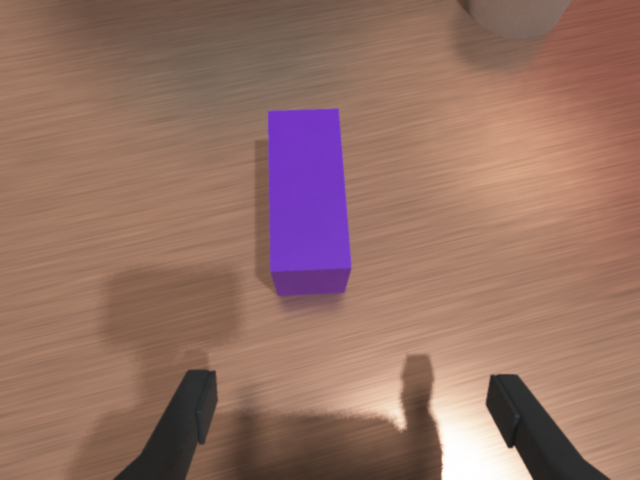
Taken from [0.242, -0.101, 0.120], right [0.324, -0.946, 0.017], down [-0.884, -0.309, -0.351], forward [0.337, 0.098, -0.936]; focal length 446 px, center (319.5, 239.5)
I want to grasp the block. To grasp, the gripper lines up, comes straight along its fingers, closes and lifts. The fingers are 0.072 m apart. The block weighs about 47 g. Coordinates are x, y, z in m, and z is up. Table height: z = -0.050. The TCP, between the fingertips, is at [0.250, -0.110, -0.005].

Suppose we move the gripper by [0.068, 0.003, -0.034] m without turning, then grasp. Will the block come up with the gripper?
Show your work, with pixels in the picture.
Open fingertips: [296, 211] and [481, 215]
Their height above the table: 0.011 m
Way in: a finger hits the block at [271, 253].
Answer: No.

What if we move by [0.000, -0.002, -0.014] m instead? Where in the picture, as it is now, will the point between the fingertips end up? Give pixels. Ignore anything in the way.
[356, 392]

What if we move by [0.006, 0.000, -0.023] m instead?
[352, 372]

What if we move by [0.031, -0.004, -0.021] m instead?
[385, 300]

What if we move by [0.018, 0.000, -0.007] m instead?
[369, 326]

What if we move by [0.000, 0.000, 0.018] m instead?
[359, 384]

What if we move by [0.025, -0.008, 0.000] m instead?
[407, 310]

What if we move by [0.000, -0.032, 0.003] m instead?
[474, 430]
